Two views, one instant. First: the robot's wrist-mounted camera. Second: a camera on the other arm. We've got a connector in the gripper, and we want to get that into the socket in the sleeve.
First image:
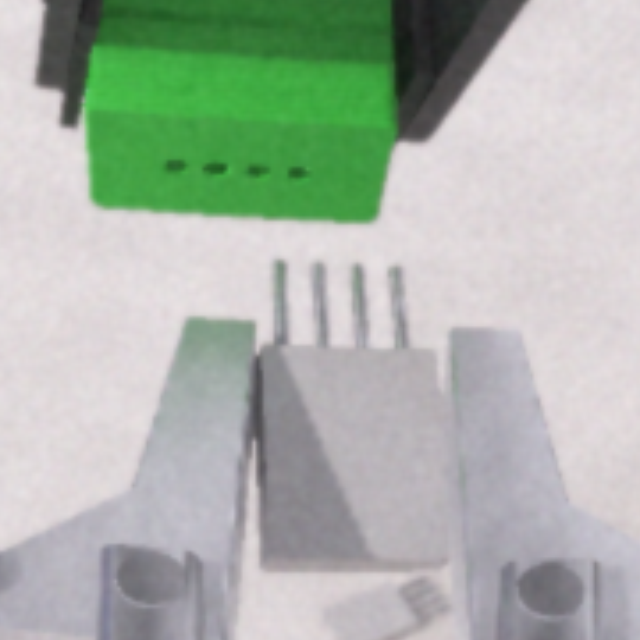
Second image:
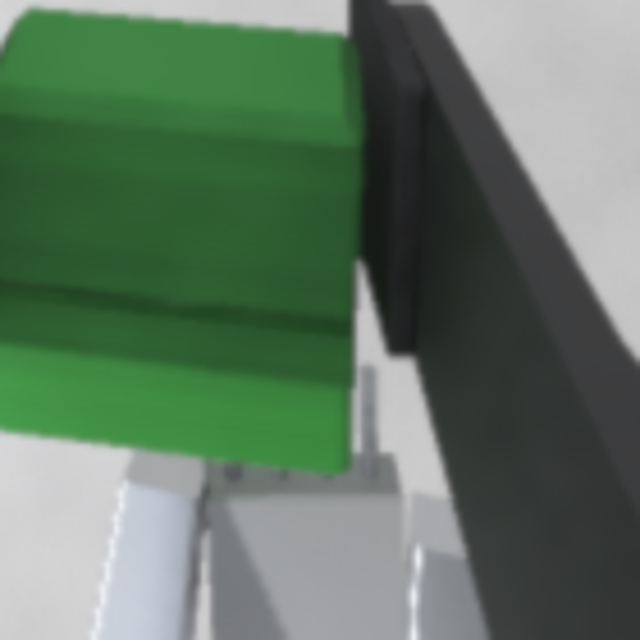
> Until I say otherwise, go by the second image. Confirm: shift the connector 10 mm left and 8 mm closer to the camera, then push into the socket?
Not yet. Swing the connector's tail end 3.3° left and 4.5° closer to the camera, pivoting on its tip. Roll it 7.0° counterclockwise, as seen from its tail end. Then make that move, and push it straight in.
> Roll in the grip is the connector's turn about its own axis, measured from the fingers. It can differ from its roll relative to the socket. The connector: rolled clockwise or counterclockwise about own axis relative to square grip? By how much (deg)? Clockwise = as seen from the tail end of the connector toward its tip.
clockwise, 11.0°
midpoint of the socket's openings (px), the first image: (237, 171)
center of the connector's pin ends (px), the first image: (337, 266)
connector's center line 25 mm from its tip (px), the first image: (356, 534)
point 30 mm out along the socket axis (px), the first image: (225, 496)
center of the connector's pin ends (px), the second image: (298, 372)
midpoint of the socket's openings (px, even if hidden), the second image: (166, 380)
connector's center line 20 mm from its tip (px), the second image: (305, 599)
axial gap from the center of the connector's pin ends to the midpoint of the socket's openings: 4 mm
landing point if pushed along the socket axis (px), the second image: (300, 323)
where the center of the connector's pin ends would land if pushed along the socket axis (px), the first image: (337, 229)
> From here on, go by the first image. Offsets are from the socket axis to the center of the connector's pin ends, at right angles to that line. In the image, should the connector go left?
Yes
